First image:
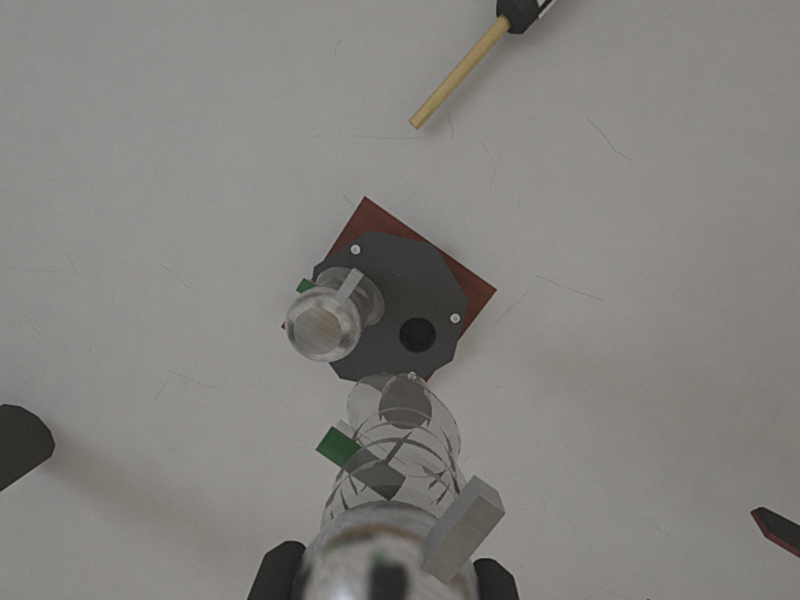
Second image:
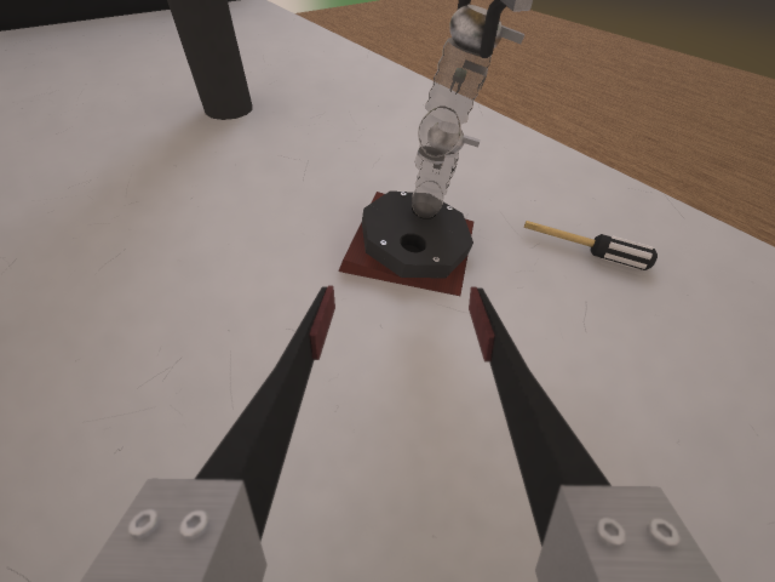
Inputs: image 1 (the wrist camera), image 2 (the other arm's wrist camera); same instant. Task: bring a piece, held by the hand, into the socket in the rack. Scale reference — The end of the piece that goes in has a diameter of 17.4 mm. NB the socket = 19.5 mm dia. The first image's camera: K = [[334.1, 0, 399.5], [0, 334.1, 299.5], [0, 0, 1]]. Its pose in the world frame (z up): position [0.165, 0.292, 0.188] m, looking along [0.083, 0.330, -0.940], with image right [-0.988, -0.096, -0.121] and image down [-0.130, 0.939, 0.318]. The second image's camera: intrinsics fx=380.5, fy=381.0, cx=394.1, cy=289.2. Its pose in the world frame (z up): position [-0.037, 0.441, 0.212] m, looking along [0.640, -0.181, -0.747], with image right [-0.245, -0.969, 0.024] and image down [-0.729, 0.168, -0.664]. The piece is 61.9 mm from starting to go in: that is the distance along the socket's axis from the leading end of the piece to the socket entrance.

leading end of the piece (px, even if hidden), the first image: [406, 394]
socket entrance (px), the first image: [417, 335]
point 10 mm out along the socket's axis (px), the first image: [417, 341]
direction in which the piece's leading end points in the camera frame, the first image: [0.06, -0.10, 0.99]
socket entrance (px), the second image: [413, 242]
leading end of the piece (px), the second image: [426, 167]
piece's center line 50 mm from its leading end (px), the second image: [456, 85]
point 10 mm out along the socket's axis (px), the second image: [416, 232]
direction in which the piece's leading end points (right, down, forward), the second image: [-0.26, 0.66, 0.71]
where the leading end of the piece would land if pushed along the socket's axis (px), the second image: [407, 238]
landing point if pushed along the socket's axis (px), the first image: [408, 340]

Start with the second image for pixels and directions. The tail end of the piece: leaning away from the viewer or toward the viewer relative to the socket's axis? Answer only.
away

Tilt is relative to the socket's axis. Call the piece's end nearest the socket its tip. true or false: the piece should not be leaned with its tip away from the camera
false

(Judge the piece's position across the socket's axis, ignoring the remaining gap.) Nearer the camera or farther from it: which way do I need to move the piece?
Nearer the camera.

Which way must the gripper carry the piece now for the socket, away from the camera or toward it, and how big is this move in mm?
Toward the camera, 2.5 mm.
